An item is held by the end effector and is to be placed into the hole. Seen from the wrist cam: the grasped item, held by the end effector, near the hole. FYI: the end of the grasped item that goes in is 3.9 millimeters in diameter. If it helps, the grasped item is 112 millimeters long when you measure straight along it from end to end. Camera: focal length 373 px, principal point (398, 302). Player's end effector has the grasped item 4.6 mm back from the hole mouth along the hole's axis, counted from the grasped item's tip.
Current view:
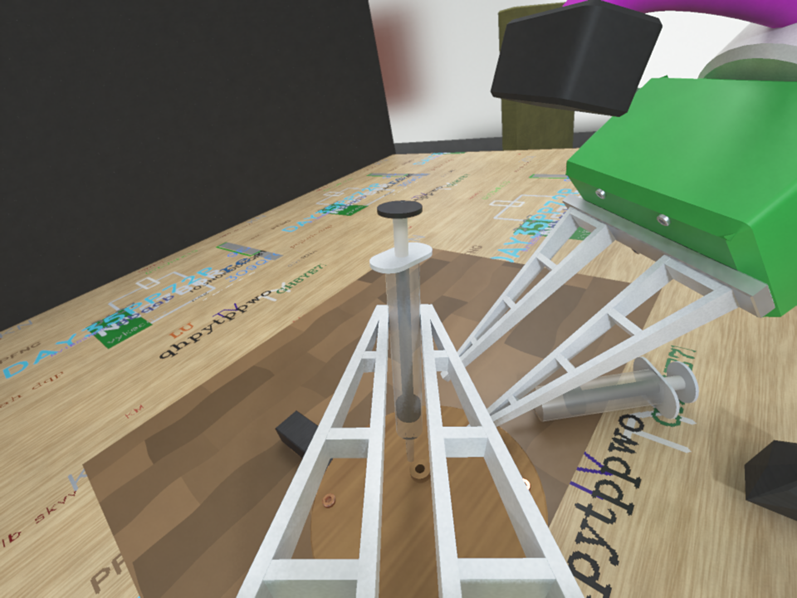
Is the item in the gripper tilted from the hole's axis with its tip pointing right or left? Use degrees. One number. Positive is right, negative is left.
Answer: -8
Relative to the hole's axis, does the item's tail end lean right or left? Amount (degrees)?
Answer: right, 8°
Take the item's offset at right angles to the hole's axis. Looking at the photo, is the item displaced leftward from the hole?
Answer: Yes
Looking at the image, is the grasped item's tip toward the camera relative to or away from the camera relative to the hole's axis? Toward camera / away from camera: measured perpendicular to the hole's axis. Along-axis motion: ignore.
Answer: away
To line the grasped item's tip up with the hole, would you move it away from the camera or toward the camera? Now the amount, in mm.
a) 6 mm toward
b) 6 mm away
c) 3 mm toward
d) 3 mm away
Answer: c
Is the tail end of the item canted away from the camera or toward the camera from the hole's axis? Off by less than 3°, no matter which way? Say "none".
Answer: none
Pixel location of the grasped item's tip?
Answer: (410, 458)
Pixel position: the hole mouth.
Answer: (420, 468)
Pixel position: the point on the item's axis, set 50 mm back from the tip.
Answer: (406, 372)
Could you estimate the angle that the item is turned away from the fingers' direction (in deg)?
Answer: 94°
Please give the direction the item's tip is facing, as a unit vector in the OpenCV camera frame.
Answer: [0.04, 0.86, 0.51]
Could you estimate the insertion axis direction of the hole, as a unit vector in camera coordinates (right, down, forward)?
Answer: [0.18, 0.83, 0.53]
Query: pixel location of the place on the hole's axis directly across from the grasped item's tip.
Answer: (418, 462)
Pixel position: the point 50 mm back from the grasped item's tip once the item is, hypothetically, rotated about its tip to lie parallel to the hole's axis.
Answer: (388, 376)
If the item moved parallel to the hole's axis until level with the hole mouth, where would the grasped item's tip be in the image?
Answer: (412, 465)
